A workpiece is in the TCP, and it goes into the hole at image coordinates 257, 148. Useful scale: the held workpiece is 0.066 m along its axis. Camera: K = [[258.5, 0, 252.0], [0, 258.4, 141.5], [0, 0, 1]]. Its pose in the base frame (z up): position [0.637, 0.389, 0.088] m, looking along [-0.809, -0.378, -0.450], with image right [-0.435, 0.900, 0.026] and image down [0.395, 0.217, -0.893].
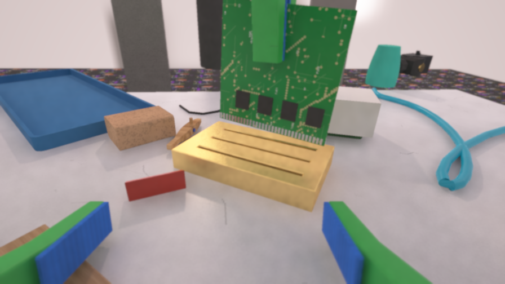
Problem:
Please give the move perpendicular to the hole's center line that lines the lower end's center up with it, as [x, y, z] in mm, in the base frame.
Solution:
[-0.2, -6.8, 0.0]
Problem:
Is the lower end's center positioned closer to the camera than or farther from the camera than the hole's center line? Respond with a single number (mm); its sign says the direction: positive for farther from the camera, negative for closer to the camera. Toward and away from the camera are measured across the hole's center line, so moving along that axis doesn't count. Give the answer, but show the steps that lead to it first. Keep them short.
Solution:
Lower end at (268, 130), hole at (257, 148)
Gap along the axis ≈ 13.3 mm
Pushed straight in, it lands at (267, 150)
Its miss has a component of 2.1 px closer to the camera
Scale that way ≈ 0.78 px/mm
Offset = 2.1 / 0.78 = 2.7 mm
=> -2.7
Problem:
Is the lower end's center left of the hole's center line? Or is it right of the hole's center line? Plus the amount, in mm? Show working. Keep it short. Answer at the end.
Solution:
Lower end at (268, 130), hole at (257, 148)
Gap along the axis ≈ 13.3 mm
Pushed straight in, it lands at (267, 150)
Its miss has a component of 10.2 px right
Scale that way ≈ 1.64 px/mm
Offset = 10.2 / 1.64 = 6.2 mm
=> 6.2 mm right
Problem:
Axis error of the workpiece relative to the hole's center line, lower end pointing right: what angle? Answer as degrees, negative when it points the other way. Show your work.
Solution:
Lower end at (268, 130)
30 mm back along its center line: (275, 79)
If it were straight, that would be at (271, 79)
The difference has a component of 3.4 px right
At about 1.9 px/mm, that's 3.4 / 1.9 = 1.8 mm
Its upper end leans asin(1.8 / 30) = 3° that way, so its lower end points left
=> -3
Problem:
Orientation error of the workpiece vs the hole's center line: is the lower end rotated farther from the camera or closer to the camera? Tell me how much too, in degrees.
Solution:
1° farther
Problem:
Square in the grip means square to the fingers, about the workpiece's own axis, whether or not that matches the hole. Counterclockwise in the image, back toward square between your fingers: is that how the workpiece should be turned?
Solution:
No
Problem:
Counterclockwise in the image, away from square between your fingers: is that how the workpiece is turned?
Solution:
Yes
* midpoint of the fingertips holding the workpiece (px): (273, 59)
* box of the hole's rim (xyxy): [211, 136, 309, 162]
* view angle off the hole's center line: 62°
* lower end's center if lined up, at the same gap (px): (258, 128)
